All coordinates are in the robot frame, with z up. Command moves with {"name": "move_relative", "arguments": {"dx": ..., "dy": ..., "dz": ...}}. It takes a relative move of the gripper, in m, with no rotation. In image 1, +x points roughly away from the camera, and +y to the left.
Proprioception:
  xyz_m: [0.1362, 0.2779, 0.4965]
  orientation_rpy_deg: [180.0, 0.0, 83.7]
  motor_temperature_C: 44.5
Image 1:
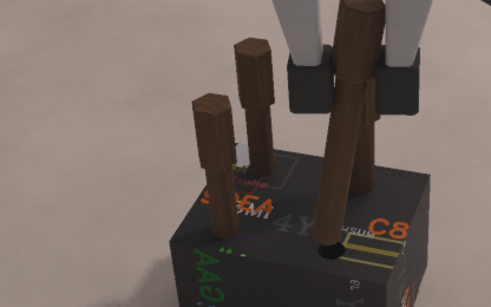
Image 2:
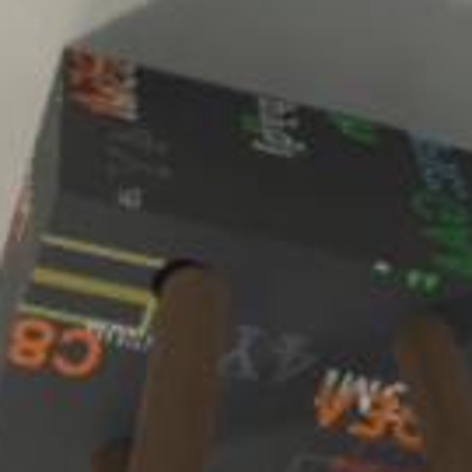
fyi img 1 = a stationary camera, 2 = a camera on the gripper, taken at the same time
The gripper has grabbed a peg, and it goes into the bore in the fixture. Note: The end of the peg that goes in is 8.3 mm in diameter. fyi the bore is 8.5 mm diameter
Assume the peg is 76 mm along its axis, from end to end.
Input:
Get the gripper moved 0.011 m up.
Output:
{"name": "move_relative", "arguments": {"dx": 0.0000, "dy": 0.0000, "dz": 0.0110}}
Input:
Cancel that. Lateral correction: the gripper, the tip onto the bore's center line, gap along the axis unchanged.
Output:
{"name": "move_relative", "arguments": {"dx": 0.0066, "dy": -0.0015, "dz": 0.0000}}
